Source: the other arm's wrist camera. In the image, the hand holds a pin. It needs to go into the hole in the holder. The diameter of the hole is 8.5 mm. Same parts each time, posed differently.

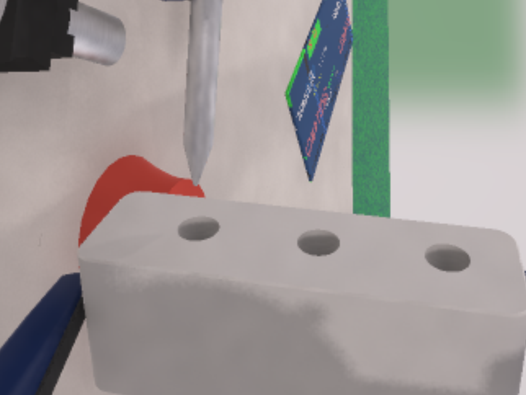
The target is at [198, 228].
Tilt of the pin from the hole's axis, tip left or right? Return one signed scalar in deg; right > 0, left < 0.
-6
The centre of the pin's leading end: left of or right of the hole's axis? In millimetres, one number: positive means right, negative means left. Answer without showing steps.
-0.1
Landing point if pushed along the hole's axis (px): [197, 222]
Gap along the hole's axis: 8.8 mm

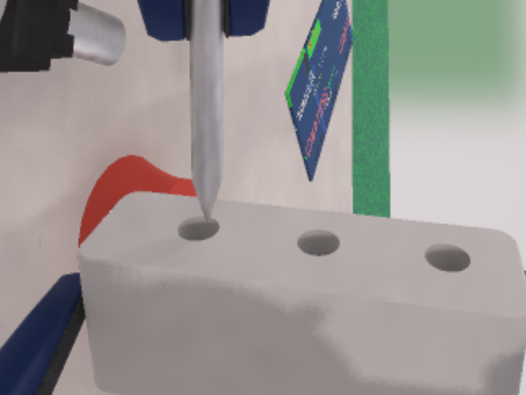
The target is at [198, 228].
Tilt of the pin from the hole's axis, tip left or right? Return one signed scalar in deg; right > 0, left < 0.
-2
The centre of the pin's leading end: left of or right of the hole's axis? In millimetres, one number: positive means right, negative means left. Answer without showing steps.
1.9
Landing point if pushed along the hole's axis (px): [208, 230]
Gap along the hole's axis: 2.8 mm

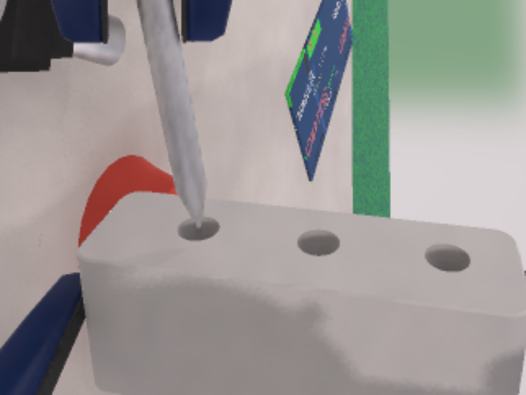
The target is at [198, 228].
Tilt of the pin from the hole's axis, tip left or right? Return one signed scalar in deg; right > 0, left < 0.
7
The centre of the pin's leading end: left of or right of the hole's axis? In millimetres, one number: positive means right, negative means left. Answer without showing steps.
0.2
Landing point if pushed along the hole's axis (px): [200, 242]
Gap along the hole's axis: 3.8 mm

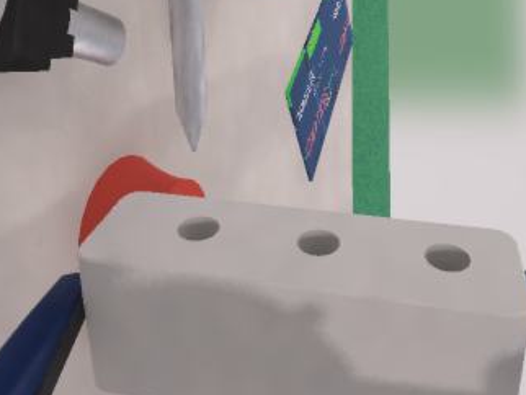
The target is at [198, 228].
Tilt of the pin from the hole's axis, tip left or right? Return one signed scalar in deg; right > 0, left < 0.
0
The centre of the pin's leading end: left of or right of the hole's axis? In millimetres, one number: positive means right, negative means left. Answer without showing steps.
0.0
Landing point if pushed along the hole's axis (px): [198, 228]
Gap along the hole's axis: 17.6 mm

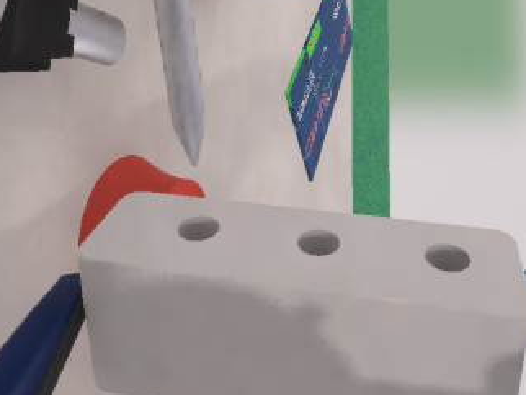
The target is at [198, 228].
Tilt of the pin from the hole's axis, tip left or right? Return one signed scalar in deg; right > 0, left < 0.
4
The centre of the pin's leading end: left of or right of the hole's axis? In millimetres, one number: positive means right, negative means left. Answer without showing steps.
0.0
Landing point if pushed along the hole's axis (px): [200, 250]
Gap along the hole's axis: 18.4 mm

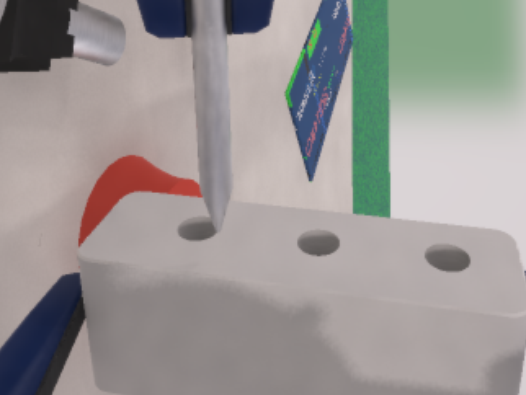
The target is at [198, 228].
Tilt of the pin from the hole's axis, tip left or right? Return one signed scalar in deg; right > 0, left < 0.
0
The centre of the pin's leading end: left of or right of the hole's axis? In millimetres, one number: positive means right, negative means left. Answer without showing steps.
3.8
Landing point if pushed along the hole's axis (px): [219, 254]
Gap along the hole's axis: 5.3 mm

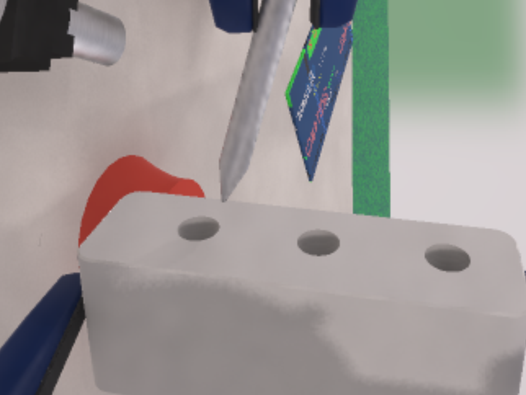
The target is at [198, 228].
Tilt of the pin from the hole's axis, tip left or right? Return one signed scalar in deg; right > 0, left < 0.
-15
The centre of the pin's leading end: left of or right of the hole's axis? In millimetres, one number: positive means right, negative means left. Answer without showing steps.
5.3
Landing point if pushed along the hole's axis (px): [224, 225]
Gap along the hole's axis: 5.7 mm
